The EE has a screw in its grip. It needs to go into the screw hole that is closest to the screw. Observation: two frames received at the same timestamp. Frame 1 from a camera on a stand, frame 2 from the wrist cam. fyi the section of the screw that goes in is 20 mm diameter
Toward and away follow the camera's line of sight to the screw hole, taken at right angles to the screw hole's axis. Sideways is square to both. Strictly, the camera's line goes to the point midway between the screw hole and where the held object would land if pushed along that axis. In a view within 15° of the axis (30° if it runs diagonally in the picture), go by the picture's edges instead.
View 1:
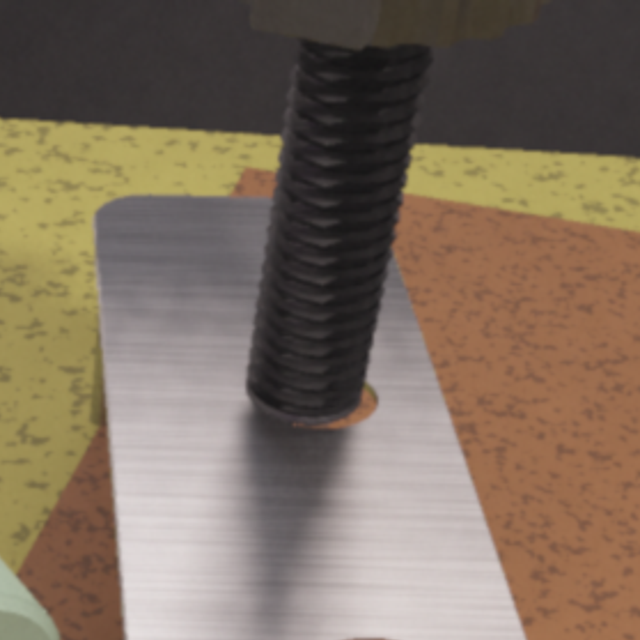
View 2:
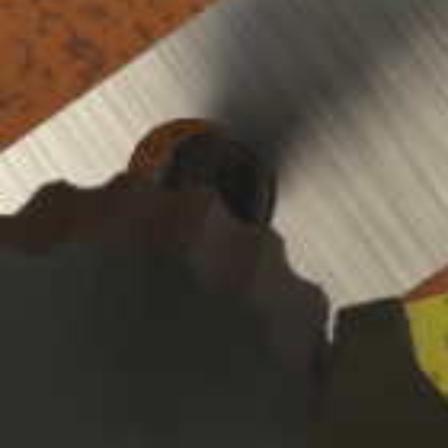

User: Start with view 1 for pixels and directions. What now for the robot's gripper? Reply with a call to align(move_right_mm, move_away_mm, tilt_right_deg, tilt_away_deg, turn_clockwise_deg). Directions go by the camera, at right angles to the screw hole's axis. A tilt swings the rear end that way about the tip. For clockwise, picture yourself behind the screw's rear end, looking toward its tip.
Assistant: align(1.9, 4.7, -1, 4, 0)
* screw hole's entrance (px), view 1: (313, 394)
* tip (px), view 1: (302, 393)
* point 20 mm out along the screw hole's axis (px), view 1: (331, 286)
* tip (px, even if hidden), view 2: (218, 187)
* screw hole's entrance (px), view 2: (190, 182)
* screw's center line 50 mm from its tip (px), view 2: (159, 318)
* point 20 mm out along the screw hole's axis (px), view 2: (160, 230)
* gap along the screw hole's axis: 2.6 mm
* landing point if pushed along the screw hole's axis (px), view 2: (221, 182)
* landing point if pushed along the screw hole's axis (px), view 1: (300, 407)

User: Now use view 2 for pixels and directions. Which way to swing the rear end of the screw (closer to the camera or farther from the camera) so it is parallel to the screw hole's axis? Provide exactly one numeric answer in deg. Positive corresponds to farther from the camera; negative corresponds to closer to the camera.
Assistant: 3

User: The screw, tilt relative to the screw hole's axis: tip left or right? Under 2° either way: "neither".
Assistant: neither
